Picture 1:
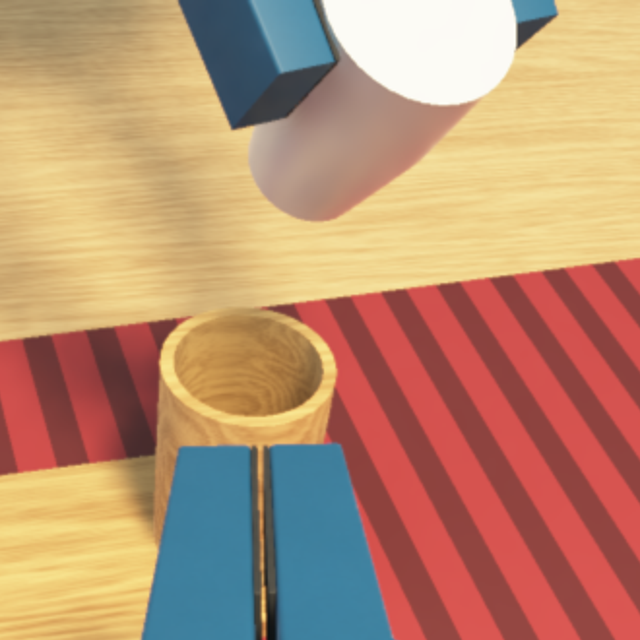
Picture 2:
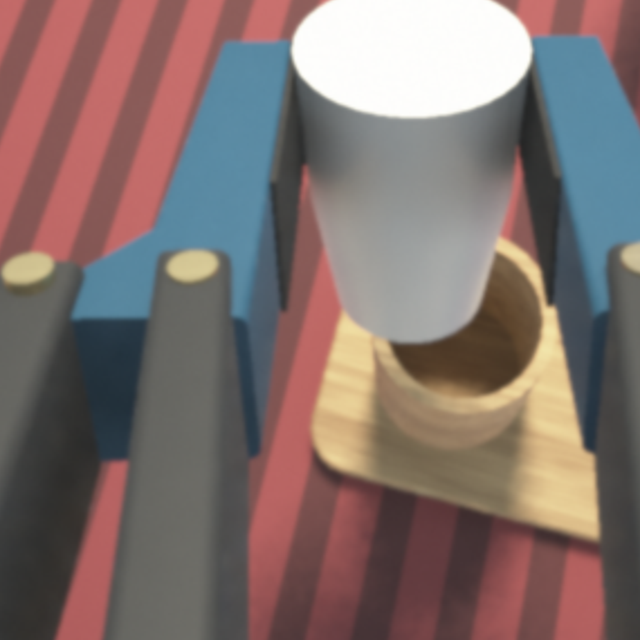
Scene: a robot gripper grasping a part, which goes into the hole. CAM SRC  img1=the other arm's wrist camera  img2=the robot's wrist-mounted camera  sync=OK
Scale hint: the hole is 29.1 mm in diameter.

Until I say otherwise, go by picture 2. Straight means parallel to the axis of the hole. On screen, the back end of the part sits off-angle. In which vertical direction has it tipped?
Up
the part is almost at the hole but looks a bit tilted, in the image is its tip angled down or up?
its tip is angled down.
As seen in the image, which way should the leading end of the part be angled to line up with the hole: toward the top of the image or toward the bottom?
top
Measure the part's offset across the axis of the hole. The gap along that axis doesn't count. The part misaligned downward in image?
Yes
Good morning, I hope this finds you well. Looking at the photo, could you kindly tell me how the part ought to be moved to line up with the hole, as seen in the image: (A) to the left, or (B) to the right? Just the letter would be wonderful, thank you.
B
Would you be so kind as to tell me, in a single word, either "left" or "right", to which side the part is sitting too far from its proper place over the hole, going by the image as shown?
left
